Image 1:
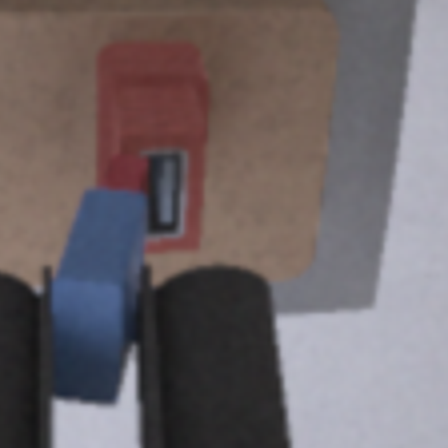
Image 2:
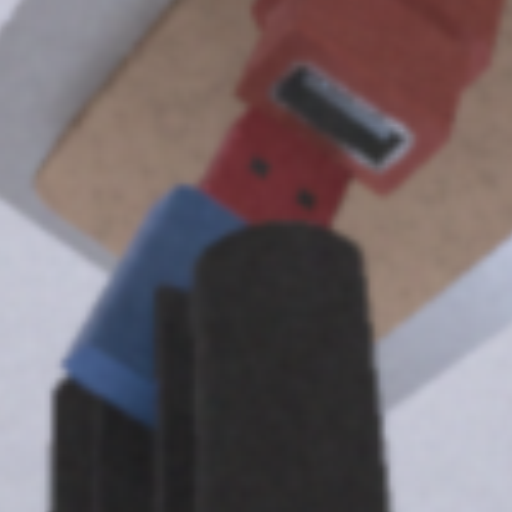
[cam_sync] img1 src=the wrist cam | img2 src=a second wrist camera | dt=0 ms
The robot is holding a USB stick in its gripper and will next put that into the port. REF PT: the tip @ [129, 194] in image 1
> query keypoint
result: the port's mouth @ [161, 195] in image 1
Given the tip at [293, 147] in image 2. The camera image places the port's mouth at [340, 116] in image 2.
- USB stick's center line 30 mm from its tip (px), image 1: [86, 344]
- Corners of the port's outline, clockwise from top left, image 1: [142, 154], [183, 153], [178, 234], [139, 235]
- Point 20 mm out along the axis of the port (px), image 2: [283, 263]
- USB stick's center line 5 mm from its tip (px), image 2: [274, 187]
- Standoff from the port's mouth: 2 mm
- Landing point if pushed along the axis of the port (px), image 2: [300, 131]
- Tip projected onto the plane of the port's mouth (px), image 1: [128, 184]
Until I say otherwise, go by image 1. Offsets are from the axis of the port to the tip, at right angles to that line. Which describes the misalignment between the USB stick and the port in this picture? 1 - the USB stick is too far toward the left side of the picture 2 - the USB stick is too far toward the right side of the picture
1
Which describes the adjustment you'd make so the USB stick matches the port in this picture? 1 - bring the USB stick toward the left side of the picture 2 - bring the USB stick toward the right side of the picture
2
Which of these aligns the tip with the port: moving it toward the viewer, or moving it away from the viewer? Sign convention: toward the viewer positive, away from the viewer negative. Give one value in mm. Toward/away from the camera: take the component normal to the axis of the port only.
-2
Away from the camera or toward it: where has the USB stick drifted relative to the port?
Toward it
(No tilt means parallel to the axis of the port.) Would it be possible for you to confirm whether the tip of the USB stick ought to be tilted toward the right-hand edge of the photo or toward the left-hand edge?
It ought to be tilted toward the left-hand edge.
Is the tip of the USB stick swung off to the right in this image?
Yes.
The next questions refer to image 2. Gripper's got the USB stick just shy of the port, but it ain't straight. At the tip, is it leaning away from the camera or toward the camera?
Toward
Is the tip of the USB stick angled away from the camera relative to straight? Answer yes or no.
no
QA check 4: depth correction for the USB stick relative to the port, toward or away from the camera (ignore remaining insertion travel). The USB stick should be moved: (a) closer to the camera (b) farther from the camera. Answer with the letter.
a
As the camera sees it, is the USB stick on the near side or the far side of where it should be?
the far side
